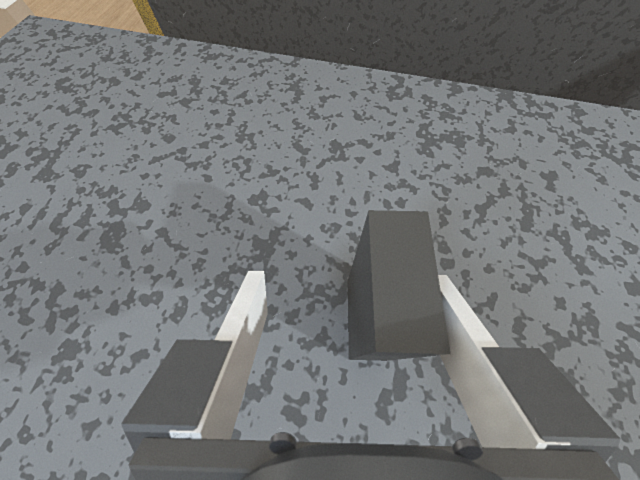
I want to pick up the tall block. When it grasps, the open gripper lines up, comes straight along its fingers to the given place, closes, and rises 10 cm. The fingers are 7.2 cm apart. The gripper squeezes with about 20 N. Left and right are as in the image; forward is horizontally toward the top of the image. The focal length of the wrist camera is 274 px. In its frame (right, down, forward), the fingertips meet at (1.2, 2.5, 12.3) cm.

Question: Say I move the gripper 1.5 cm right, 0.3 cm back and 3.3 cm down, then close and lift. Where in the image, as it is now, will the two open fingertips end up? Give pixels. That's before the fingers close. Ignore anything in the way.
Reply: (303, 313) and (433, 316)

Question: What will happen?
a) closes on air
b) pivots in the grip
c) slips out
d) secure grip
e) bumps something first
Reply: d
